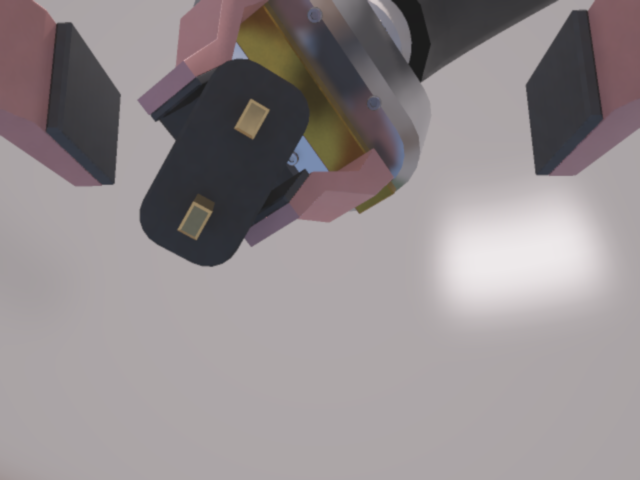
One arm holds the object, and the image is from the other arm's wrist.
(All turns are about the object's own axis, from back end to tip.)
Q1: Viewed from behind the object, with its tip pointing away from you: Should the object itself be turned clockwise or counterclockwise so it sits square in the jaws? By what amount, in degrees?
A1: counterclockwise, 24 degrees
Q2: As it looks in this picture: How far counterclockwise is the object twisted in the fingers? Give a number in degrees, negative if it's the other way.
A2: 24
